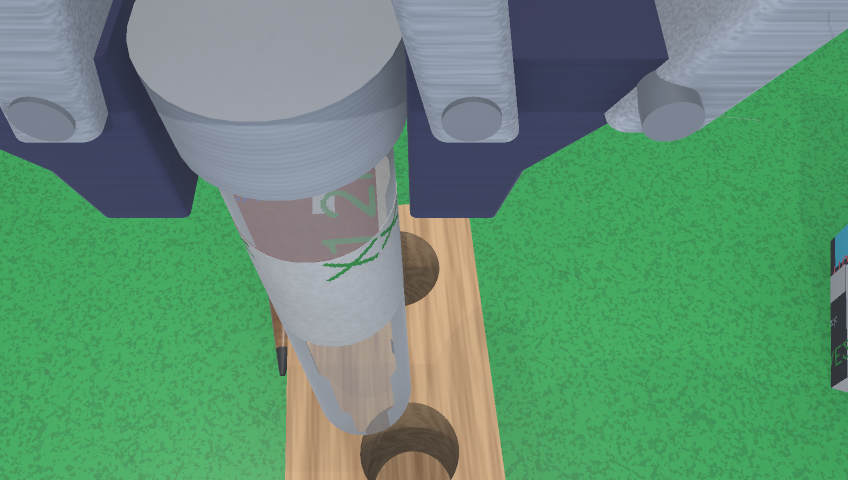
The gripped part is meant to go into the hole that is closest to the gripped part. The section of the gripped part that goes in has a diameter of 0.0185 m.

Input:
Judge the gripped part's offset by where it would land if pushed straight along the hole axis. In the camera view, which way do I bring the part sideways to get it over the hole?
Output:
To the right

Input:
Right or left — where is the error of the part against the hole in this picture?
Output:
Left

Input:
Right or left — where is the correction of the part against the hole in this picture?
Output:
Right

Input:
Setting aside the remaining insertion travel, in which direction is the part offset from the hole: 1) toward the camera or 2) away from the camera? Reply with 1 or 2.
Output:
2

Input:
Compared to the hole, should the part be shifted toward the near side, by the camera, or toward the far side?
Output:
Toward the near side, 11.3 mm.

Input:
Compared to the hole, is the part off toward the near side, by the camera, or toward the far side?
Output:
Toward the far side, 11.3 mm.
